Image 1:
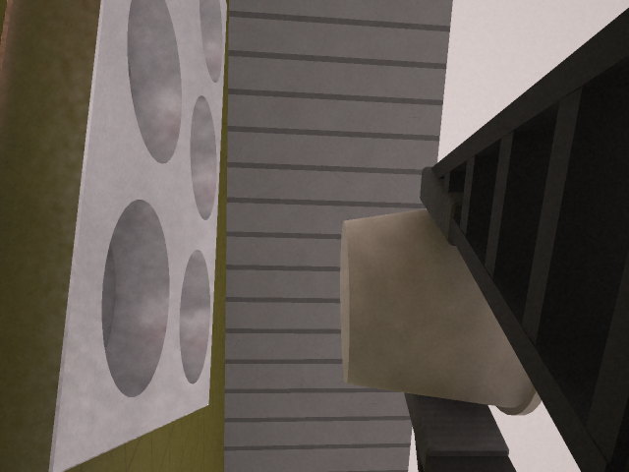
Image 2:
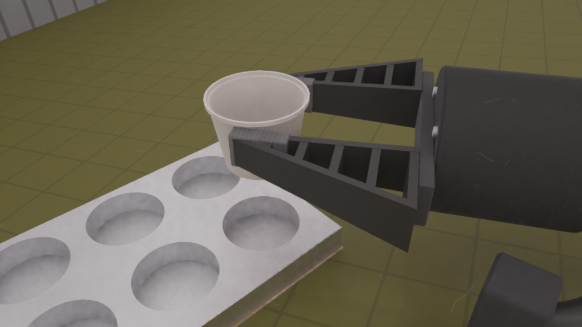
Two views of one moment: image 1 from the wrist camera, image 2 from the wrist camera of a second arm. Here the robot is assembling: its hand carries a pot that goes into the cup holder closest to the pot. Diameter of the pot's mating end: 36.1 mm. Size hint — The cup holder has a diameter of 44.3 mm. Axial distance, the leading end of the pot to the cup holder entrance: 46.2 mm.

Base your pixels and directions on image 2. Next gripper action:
It's lined up and straight, so slide it straight in.
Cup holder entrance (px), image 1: (142, 296)
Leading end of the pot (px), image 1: (344, 300)
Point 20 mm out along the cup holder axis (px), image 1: (229, 296)
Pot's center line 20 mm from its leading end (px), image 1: (432, 300)
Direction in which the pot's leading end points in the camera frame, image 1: [-1.00, 0.00, 0.00]
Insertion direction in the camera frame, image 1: [-1.00, 0.00, 0.00]
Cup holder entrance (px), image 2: (261, 221)
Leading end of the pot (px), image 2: (260, 157)
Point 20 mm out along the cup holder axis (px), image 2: (259, 195)
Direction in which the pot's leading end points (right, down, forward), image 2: [0.01, 0.79, 0.61]
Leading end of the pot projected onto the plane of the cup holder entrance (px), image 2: (264, 222)
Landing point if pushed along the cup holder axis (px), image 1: (139, 300)
